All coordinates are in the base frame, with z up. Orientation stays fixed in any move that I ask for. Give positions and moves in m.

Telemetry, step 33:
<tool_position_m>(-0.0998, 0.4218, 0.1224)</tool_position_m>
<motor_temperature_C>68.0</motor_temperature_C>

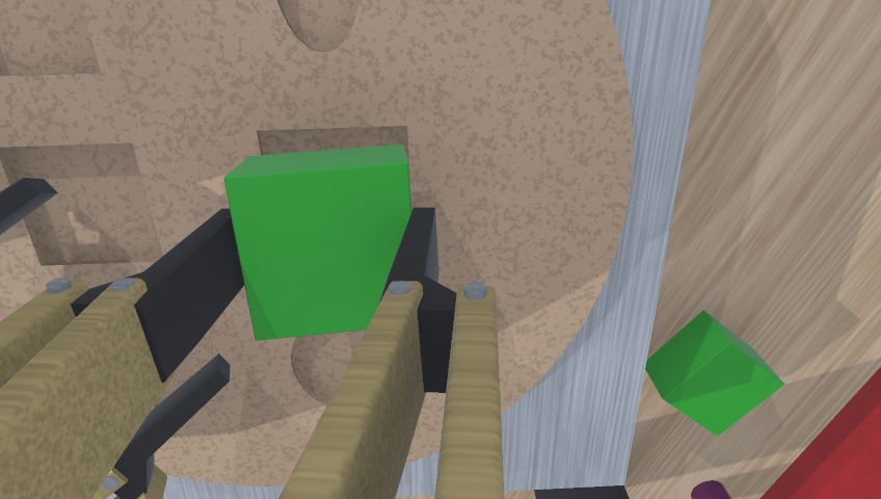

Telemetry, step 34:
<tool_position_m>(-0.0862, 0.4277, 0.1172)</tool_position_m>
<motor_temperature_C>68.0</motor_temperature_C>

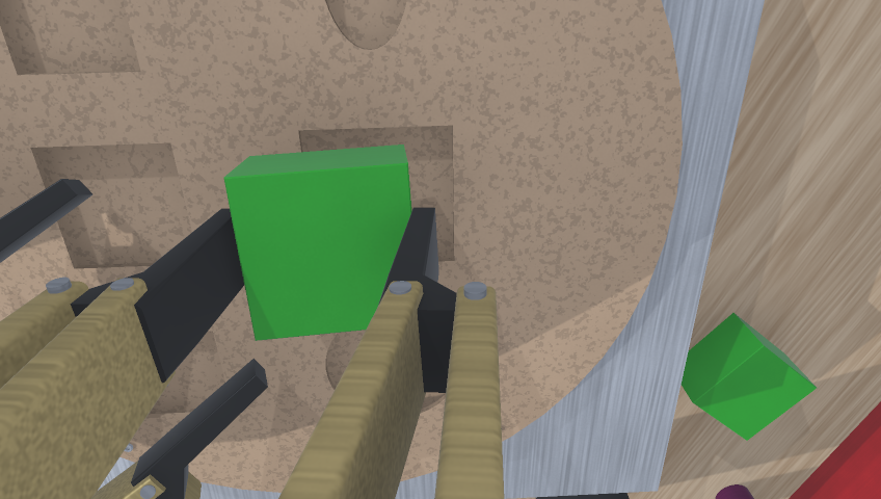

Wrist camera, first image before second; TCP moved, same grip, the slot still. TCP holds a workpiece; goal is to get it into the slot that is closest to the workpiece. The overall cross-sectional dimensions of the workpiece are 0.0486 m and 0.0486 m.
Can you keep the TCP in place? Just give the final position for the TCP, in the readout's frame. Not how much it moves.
(-0.0862, 0.4277, 0.1172)

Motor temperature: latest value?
68.0 C
